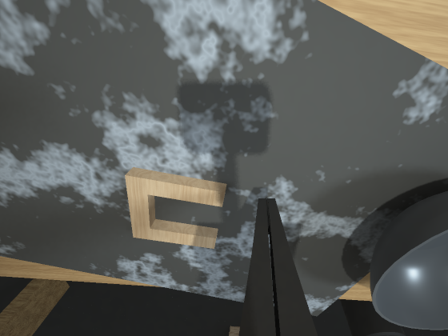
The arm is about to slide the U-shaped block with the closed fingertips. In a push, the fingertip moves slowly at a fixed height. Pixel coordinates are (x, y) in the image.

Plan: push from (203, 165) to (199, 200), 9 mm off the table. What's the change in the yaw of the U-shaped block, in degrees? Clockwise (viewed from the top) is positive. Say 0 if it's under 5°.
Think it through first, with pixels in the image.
In the image, it goes mostly down.
The center of mass is at (170, 210).
The push's line passes right of the center of mass.
Pushing down, right of the center of mass, turns it clockwise.
Answer: 12
